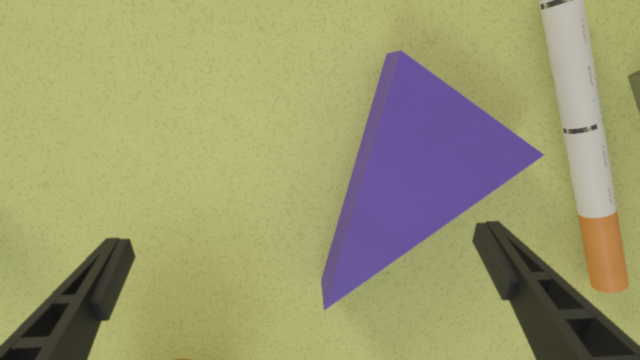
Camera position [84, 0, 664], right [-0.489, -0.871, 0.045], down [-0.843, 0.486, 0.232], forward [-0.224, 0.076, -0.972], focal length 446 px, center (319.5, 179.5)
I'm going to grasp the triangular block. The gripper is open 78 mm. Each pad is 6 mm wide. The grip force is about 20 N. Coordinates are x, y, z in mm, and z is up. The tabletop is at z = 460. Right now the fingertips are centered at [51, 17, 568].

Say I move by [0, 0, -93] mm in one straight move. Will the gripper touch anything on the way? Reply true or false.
true

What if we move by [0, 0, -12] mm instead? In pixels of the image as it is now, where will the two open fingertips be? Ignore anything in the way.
[150, 229] and [456, 215]

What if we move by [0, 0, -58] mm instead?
[192, 184] and [412, 175]

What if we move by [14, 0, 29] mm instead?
[14, 244] and [505, 223]

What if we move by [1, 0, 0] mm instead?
[130, 242] and [471, 227]

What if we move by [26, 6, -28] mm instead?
[97, 142] and [378, 131]

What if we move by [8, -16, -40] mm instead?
[209, 150] and [459, 141]
